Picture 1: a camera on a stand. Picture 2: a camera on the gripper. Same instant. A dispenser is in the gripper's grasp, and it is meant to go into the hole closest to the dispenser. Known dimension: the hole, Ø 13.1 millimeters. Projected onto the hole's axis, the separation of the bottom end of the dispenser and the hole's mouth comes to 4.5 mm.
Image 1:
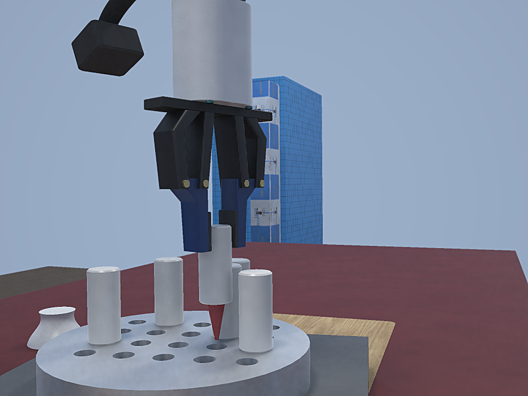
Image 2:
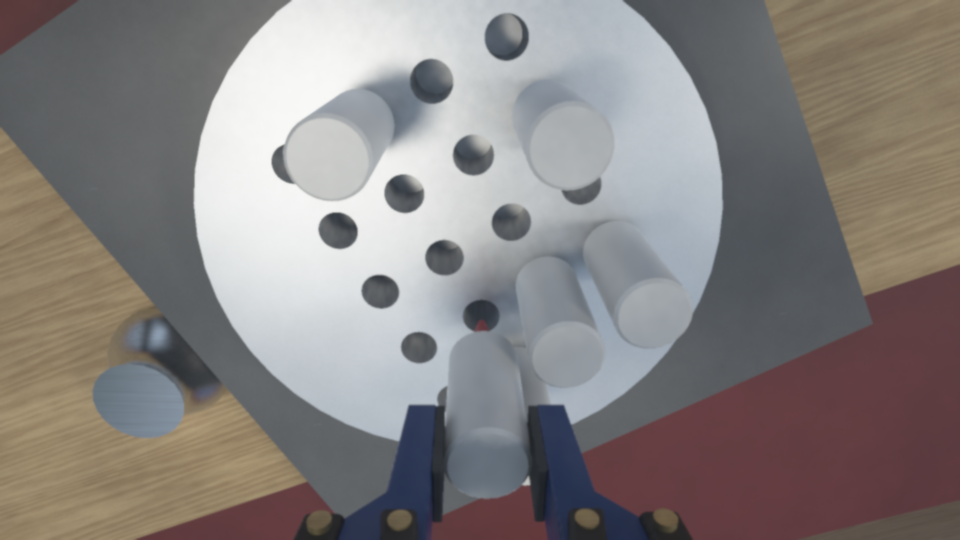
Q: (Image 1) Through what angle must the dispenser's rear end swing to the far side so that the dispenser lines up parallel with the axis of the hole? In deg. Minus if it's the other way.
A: -0.1
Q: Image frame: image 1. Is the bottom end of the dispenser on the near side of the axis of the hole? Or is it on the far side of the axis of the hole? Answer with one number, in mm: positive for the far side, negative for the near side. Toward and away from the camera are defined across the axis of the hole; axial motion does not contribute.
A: -0.1
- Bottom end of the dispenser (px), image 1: [216, 339]
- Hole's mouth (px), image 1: [216, 346]
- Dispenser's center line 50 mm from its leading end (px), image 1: [215, 260]
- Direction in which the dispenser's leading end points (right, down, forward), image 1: [0.02, 1.00, 0.02]
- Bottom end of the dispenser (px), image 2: [481, 322]
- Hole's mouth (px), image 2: [481, 316]
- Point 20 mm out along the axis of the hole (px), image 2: [482, 345]
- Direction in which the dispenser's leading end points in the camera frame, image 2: [-0.02, -0.39, 0.92]
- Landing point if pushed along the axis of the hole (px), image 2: [481, 316]
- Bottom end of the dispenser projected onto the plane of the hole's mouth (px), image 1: [216, 346]
